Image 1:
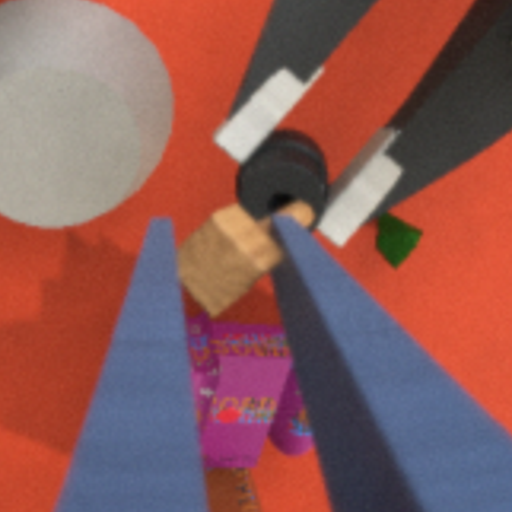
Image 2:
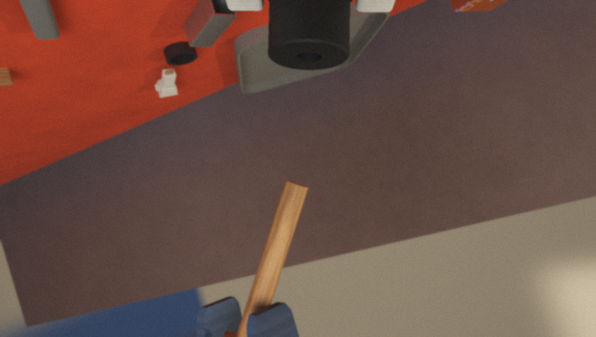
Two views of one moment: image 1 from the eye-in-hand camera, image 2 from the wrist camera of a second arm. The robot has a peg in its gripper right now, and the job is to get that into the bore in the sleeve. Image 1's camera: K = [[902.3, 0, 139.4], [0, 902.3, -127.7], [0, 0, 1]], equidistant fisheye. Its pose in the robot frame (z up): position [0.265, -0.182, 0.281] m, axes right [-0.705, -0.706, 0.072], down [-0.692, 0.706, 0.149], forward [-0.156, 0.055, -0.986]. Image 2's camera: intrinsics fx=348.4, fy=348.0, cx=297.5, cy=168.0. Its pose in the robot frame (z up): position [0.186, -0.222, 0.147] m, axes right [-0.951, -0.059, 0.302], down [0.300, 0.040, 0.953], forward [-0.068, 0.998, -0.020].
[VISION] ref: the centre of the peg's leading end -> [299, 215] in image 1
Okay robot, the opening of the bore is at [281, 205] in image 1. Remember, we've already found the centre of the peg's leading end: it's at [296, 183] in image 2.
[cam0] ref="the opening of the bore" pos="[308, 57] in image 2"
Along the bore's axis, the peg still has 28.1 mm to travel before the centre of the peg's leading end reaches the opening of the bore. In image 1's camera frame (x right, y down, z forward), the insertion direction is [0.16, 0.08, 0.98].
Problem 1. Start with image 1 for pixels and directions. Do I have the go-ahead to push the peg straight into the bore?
No. Swing the peg's back end 14.7° to the right and 8.6° further from the camera, pivoting on its tip. Shift the peg 3 mm to the left and 6 mm further from the camera. Then slide it straight in.
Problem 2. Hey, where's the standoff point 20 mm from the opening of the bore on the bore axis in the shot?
[281, 235]
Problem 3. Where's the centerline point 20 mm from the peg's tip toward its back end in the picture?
[267, 234]
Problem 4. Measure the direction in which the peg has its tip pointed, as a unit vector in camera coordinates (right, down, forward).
[0.41, 0.21, 0.89]
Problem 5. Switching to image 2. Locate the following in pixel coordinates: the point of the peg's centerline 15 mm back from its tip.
[274, 254]
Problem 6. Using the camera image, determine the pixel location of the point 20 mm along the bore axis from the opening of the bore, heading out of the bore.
[306, 147]
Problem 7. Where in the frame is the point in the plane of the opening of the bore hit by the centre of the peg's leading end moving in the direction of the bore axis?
[299, 45]
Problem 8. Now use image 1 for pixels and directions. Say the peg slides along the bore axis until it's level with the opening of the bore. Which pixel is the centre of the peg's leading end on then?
[297, 176]
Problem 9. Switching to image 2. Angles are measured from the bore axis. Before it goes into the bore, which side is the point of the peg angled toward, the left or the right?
It's angled toward the right.
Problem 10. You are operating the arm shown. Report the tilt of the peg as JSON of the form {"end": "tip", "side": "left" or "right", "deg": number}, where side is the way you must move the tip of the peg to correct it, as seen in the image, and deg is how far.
{"end": "tip", "side": "left", "deg": 16.4}
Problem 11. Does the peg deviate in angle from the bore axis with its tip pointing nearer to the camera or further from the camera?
Nearer
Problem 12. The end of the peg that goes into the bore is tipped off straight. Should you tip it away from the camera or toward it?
away
